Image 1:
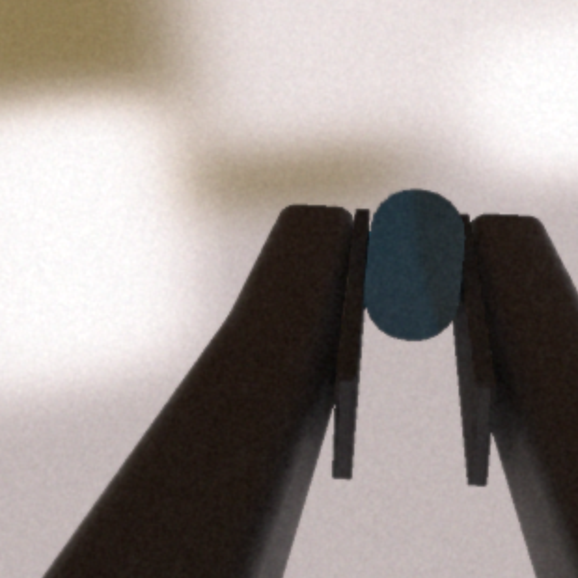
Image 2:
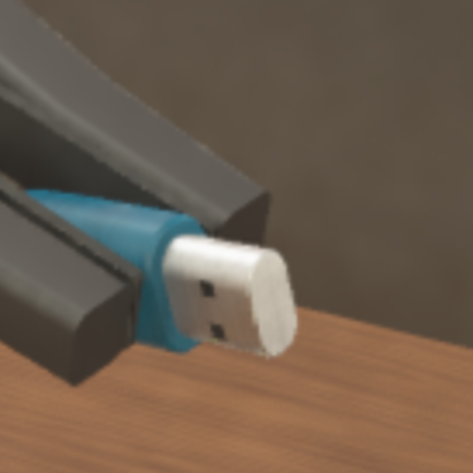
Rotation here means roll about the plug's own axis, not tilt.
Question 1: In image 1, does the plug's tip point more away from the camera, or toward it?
away
